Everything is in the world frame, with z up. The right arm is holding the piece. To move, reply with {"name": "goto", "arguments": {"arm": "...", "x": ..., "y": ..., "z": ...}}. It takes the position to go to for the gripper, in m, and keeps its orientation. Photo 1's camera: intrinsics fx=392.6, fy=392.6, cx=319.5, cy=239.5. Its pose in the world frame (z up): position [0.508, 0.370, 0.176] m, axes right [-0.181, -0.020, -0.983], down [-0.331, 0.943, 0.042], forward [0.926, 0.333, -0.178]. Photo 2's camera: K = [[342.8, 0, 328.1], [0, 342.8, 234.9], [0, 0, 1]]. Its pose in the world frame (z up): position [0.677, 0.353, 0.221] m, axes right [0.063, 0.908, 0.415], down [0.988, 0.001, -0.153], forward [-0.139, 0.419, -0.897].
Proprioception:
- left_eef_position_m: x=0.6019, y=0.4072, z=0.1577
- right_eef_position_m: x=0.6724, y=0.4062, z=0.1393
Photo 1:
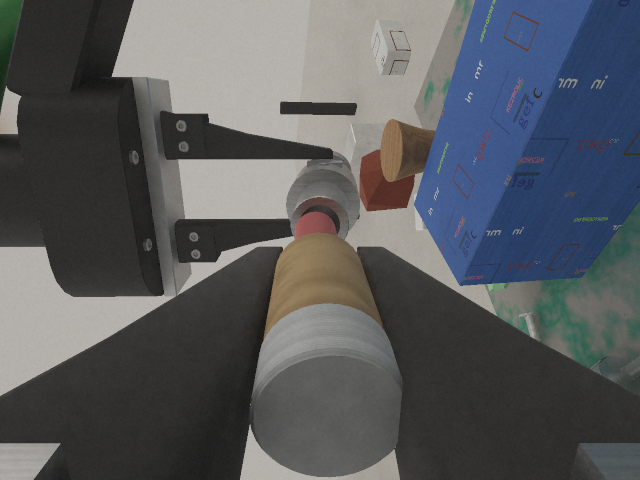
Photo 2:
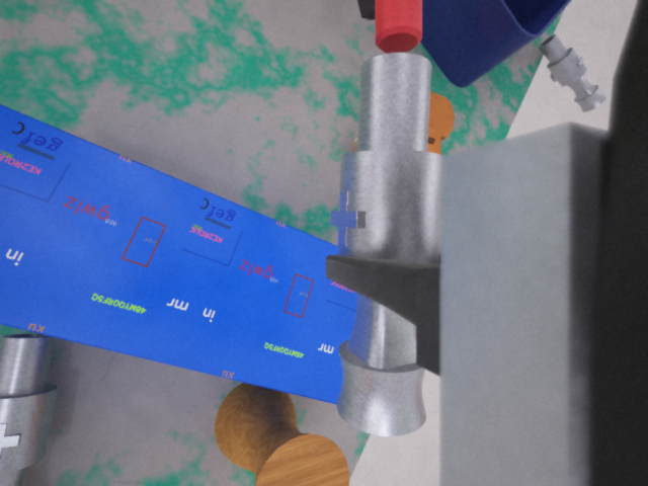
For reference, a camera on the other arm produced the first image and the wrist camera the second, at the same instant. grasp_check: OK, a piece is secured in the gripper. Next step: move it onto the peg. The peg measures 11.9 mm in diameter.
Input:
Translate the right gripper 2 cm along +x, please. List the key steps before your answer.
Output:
Now at x=0.6724, y=0.4062, z=0.1393
Move by x=0.0200, y=0.0000, z=0.0000
x: 0.6724 + 0.0200 = 0.6924
y: 0.4062 + 0.0000 = 0.4062
z: 0.1393 + 0.0000 = 0.1393
Answer: {"name": "goto", "arguments": {"arm": "right", "x": 0.6924, "y": 0.4062, "z": 0.1393}}
